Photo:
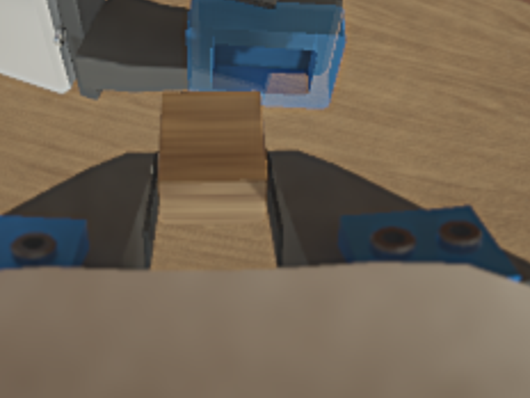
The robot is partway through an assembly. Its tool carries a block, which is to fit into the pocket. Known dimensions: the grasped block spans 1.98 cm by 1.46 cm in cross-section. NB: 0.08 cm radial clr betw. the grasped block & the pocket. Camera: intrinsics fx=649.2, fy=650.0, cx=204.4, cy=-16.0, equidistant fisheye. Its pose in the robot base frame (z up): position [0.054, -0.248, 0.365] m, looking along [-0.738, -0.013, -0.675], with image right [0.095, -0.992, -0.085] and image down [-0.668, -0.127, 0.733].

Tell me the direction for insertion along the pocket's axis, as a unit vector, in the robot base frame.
[-0.01, 0.00, -1.00]

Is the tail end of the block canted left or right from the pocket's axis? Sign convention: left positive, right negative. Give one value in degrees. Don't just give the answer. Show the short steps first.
Leading end at (211, 114)
20 mm back along its center line: (212, 194)
If it were straight, that would be at (203, 202)
The difference has a component of 9.2 px right
At about 5.32 px/mm, that's 9.2 / 5.32 = 1.7 mm
Its tail end leans asin(1.7 / 20) = 5° that way, so its leading end points left
So: -5

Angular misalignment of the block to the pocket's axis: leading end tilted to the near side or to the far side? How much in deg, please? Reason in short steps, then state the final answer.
Leading end at (211, 114)
20 mm back along its center line: (212, 194)
If it were straight, that would be at (203, 202)
The difference has a component of 7.0 px to the near side
At about 2.18 px/mm, that's 7.0 / 2.18 = 3.2 mm
Its tail end leans asin(3.2 / 20) = 9° that way, so its leading end points to the far side
So: 9° to the far side

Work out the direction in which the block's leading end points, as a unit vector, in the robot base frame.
[-0.18, 0.07, -0.98]

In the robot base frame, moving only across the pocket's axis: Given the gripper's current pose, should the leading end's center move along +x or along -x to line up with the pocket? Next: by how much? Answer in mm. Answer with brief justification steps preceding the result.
Move right ≈ 10.0 mm, along [0.10, -0.99, 0.00]
Move to the far side ≈ -4.3 mm, along [-0.99, -0.10, 0.01]
x: 10.0 × 0.1 + -4.3 × -0.99 = 5.3 mm
So: 5.3 mm +x

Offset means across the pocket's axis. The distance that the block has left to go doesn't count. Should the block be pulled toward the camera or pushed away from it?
pulled

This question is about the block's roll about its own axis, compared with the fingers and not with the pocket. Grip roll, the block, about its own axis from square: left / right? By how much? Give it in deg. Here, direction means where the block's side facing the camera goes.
0°

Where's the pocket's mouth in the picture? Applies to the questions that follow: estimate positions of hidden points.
(262, 71)

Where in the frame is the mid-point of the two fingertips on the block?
(212, 167)

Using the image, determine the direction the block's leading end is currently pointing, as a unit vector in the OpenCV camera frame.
[0.00, -0.61, 0.80]

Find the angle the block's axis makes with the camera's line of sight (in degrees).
49

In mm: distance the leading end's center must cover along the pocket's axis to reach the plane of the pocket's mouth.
8.8 mm

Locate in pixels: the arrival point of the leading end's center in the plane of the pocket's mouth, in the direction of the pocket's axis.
(214, 80)

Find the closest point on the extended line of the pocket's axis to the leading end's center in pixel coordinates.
(261, 106)
